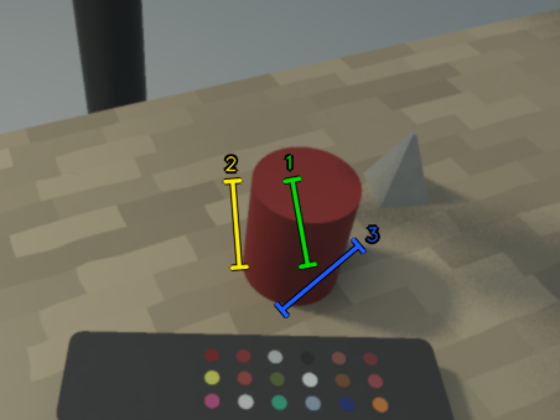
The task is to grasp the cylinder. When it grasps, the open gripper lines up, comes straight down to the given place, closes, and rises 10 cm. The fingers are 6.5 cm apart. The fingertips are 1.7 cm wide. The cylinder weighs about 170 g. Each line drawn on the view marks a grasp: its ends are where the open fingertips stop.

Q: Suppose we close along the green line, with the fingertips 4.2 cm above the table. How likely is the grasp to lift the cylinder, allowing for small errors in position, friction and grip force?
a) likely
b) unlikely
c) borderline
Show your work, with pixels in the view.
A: Open fingertips: (292, 180) and (307, 265)
Way in: clear.
The fingers overlap it by 3.0 cm from their tips.
Width at the pads: 5.7 cm
Once gripped, the pads press on it head-on.
Weight: about 170 g
Center of mass: (297, 227), 0.1 cm horizontally from the middle of where it's gripped
The pads can hold that.
Answer: a
